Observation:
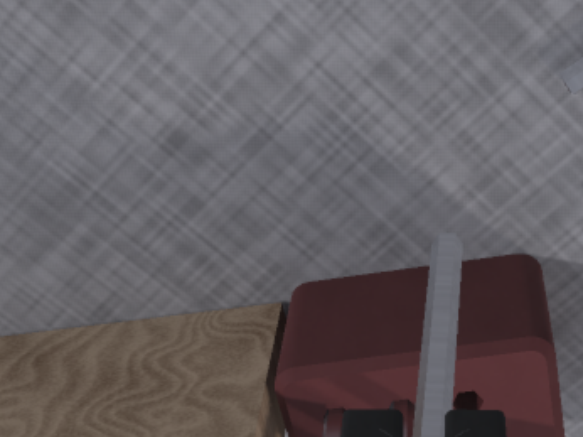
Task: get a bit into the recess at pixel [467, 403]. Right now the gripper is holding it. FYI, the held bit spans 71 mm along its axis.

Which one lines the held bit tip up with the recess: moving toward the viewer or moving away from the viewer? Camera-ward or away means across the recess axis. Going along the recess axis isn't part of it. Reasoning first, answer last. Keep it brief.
Tip at (447, 242), recess at (467, 403)
Gap along the axis ≈ 0.4 mm
Pushed straight in, it lands at (447, 241)
Its miss has a component of 161.8 px toward the viewer
Scale that way ≈ 4.85 px/mm
Offset = 161.8 / 4.85 = 33.4 mm
So: away
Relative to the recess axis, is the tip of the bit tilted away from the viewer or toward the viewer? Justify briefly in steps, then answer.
If it were straight, the bit would be seen about 29° from end-on
It's seen about 34° from end-on
Its tail end leans 34 - 29 = 5° away from the viewer, so its tip points toward the viewer
So: toward
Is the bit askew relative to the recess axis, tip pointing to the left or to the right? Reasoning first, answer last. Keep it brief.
Tip at (447, 242)
30 mm back along its center line: (437, 359)
If it were straight, that would be at (450, 343)
The difference has a component of 13.1 px to the left
At about 6.95 px/mm, that's 13.1 / 6.95 = 1.9 mm
Its tail end leans asin(1.9 / 30) = 4° that way, so its tip points to the right
So: right
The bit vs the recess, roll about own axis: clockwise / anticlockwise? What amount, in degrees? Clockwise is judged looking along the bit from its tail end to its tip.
9° clockwise
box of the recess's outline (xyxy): [452, 391, 483, 414]
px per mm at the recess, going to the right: 5.5
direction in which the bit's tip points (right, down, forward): [0.05, -0.65, 0.76]
